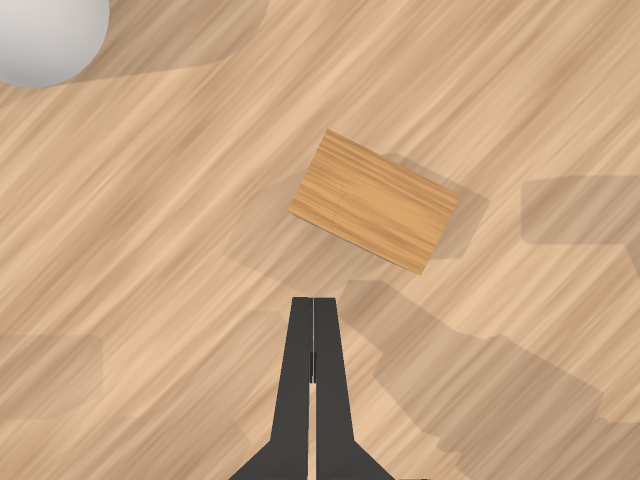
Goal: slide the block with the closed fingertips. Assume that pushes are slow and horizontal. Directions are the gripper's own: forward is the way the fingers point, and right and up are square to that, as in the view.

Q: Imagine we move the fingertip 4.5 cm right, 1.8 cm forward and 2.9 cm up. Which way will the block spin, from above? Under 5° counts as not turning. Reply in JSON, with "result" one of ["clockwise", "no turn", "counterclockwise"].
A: {"result": "counterclockwise"}

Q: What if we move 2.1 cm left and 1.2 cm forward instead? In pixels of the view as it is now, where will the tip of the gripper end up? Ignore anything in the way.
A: (263, 290)

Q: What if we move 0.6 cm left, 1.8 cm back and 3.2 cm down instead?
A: (296, 405)
